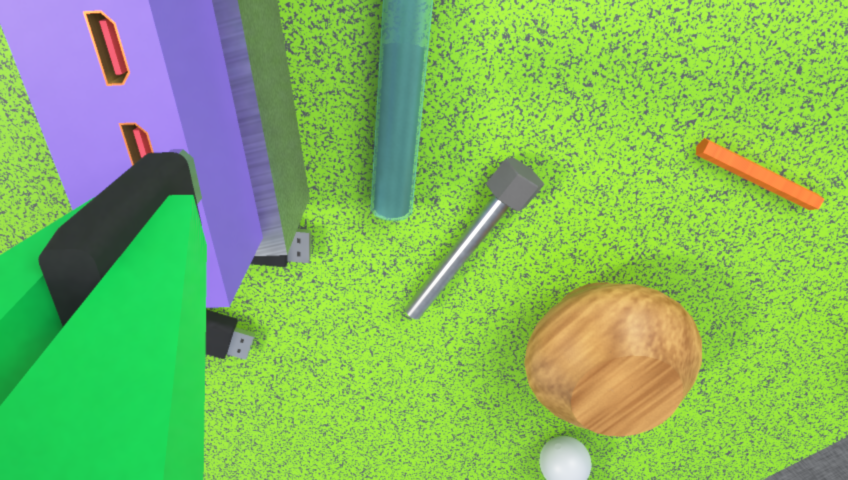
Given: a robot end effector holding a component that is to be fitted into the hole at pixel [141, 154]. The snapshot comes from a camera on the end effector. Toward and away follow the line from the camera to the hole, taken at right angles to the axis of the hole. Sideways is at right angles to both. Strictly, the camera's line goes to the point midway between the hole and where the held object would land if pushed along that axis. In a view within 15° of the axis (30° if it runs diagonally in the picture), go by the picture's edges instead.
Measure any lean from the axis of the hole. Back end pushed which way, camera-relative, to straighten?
Away from the camera.
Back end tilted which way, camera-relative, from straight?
Toward the camera.
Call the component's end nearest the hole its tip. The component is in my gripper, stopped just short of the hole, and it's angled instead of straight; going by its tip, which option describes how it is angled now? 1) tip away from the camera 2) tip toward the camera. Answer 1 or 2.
1
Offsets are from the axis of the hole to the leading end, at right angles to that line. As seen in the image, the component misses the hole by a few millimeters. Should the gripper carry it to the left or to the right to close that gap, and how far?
To the left, 11 mm
